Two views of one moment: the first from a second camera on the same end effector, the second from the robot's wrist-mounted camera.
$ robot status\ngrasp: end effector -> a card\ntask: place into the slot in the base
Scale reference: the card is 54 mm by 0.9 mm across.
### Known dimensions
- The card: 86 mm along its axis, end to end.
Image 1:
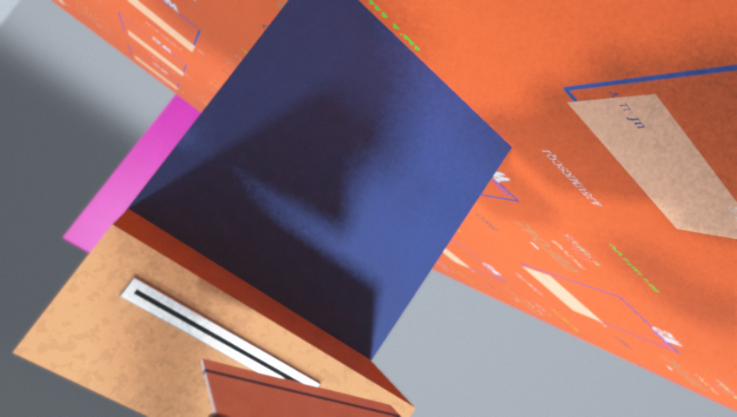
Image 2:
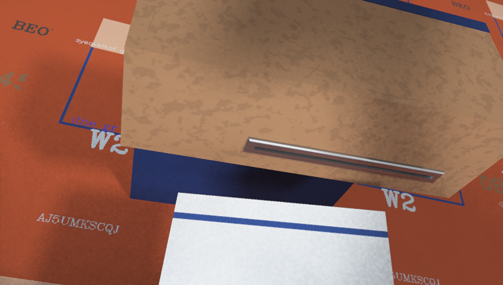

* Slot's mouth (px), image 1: x=228, y=343
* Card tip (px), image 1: x=304, y=384
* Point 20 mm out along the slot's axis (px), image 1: x=236, y=375
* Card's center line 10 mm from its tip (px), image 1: x=316, y=404
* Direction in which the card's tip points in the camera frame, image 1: [-0.41, -0.13, 0.90]
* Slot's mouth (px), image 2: x=347, y=163
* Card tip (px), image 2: x=281, y=202
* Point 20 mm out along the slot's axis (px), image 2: x=356, y=229
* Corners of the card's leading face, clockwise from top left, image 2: x=183, y=192, x=379, y=210, x=378, y=212, x=183, y=194
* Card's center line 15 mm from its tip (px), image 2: x=278, y=257
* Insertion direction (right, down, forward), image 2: [0.01, -0.80, 0.59]
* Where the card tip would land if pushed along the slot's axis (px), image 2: x=279, y=160
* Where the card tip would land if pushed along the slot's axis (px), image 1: x=293, y=364
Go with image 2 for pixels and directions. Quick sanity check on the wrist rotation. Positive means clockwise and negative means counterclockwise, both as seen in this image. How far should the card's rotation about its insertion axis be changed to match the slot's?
13°
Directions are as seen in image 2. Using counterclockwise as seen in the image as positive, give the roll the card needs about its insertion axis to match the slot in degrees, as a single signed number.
-13
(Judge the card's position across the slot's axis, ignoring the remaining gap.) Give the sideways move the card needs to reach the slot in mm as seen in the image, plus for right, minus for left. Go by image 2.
+18.6 mm
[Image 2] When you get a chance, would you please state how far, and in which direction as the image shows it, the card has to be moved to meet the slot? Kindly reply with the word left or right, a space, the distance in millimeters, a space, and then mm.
right 18.6 mm
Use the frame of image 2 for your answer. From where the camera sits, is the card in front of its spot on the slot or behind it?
in front
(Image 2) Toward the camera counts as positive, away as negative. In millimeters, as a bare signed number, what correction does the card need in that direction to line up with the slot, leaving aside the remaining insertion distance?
-4.5
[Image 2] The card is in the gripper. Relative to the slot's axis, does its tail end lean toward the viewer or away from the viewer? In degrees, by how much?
1° toward
